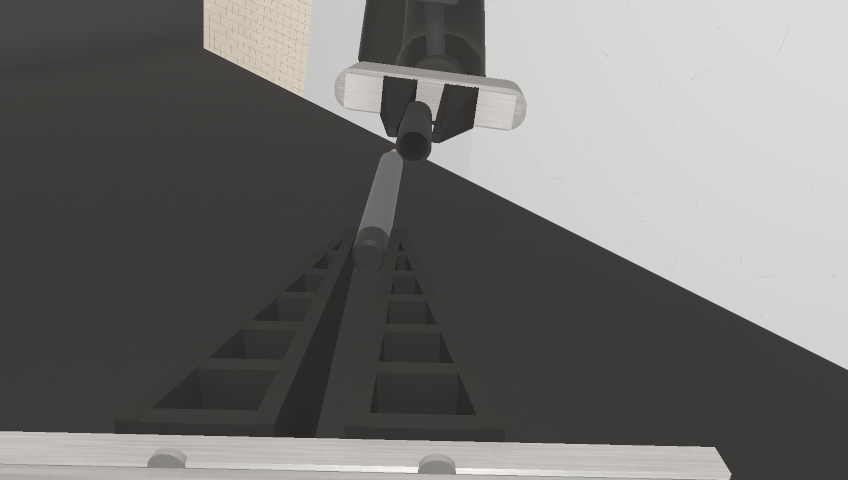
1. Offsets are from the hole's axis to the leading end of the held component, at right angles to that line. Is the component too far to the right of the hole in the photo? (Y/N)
N
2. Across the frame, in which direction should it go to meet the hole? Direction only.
right
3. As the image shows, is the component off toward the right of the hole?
No
